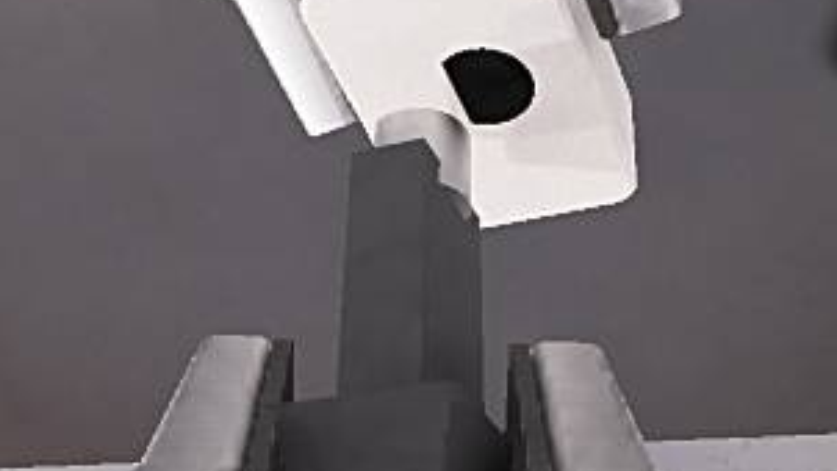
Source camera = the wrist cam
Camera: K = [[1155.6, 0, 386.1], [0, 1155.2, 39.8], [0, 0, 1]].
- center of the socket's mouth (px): [483, 87]
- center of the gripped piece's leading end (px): [419, 136]
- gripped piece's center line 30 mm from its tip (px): [414, 378]
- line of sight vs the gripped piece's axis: 56°
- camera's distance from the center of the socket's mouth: 14.0 cm
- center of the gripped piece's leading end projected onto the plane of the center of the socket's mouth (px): [423, 102]
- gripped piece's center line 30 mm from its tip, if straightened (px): [389, 346]
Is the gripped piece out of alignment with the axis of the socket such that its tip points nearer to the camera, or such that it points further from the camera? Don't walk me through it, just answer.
nearer
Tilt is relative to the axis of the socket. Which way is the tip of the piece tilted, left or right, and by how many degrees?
Left, 5 degrees
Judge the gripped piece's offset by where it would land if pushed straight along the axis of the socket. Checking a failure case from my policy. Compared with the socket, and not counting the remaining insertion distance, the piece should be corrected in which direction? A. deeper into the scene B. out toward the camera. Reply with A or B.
B
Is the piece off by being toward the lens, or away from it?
Away from the lens, 3.5 mm.
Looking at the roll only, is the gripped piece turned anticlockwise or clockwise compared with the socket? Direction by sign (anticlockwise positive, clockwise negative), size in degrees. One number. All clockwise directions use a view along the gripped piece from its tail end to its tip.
-1
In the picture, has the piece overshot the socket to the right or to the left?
It has overshot to the left.
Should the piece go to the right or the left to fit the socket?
It should go to the right.
